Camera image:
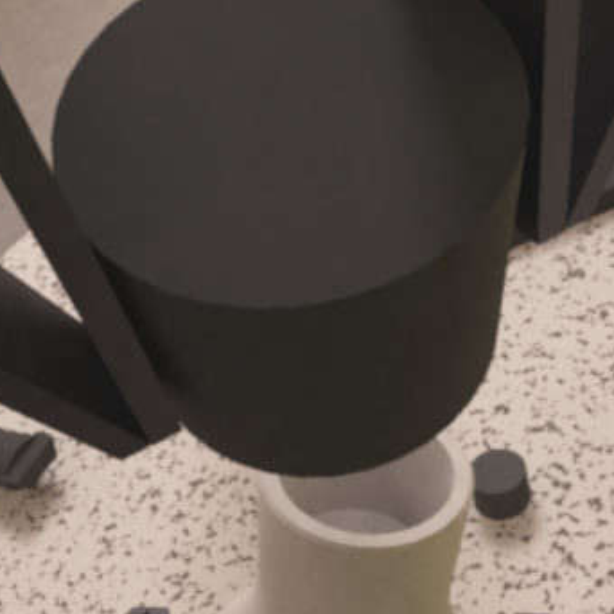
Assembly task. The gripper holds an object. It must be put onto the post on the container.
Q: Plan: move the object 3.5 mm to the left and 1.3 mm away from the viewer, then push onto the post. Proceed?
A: No. That move goes the wrong way. Swing the object's tail end 6° to the right and 20° away from the viewer, pivoting on its leading end. Move the object 3.5 mm to the right and 1.3 mm away from the viewer. Then slide it straight on.
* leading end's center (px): (320, 321)
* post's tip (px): (366, 467)
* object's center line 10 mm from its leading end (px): (300, 194)
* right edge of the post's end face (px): (474, 476)
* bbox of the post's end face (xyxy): [257, 397, 474, 550]
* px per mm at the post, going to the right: 14.9
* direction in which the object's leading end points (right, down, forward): [0.08, 0.39, 0.92]
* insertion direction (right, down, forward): [-0.05, 0.68, 0.73]
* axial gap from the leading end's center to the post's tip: 12.3 mm
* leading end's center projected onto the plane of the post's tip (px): (312, 476)
